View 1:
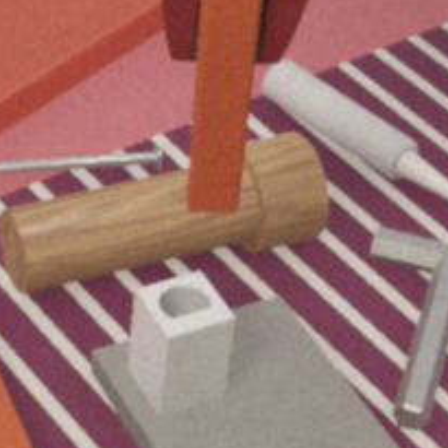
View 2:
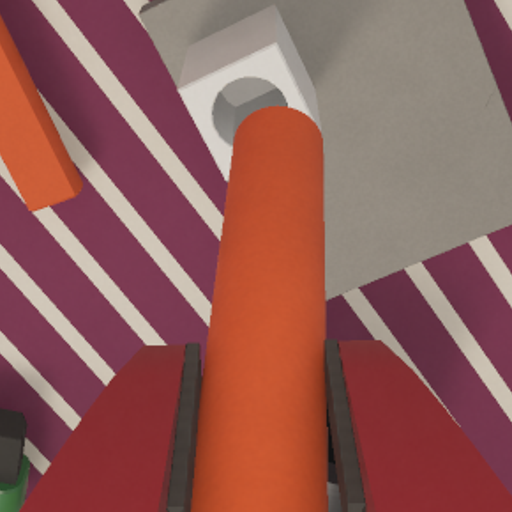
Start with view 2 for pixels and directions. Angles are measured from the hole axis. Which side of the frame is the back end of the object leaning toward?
Left
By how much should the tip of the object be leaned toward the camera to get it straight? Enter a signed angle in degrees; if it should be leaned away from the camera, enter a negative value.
-10°
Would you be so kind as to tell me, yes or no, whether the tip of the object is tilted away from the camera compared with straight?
No
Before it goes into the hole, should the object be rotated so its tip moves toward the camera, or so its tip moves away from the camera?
It should be rotated so its tip moves away from the camera.
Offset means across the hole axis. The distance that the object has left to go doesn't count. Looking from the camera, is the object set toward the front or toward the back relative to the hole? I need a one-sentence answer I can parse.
It is set toward the front.
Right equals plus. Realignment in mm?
-4.3 mm
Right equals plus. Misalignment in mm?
4.3 mm
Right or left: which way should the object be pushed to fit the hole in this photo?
It should be pushed to the left.
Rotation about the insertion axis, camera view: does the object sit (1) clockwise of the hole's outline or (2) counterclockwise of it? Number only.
1
